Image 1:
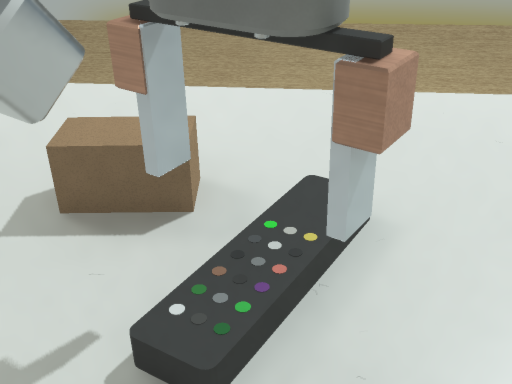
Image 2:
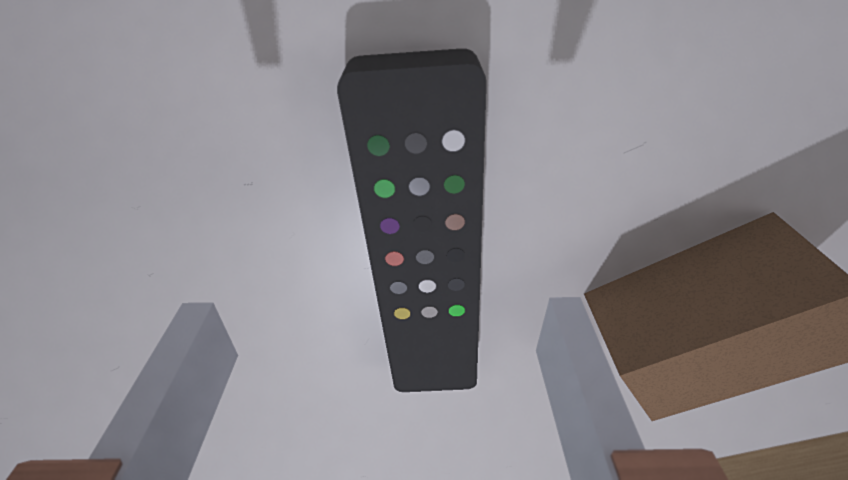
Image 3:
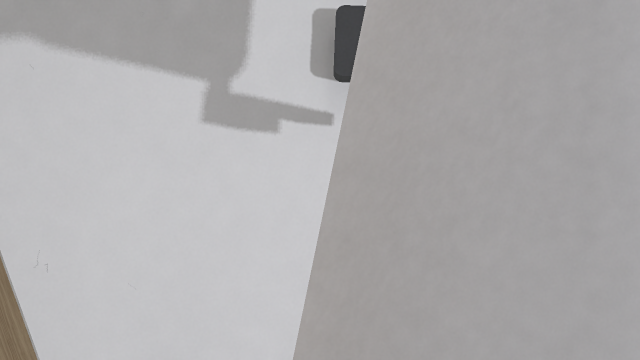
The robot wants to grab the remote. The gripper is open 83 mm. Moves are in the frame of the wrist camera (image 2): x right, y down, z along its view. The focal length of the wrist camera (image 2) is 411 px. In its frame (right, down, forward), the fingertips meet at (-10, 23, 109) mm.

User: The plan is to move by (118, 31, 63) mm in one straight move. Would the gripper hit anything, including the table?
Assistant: Yes
